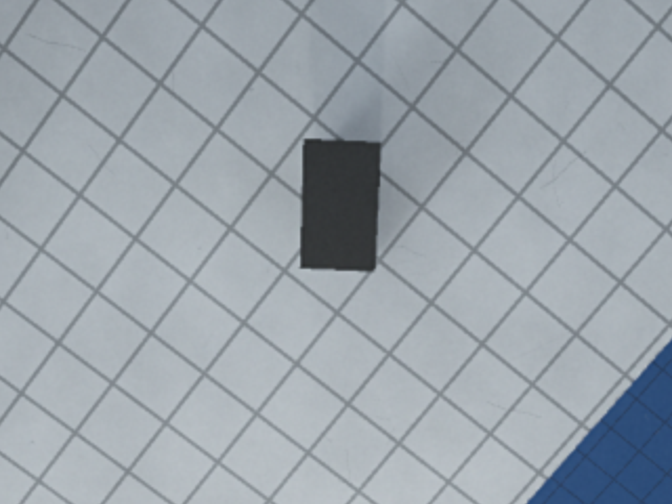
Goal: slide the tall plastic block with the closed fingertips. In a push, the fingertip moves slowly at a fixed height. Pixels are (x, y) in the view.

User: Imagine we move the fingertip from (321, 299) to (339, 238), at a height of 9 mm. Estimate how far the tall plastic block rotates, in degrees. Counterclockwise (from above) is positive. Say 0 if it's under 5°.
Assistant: 0
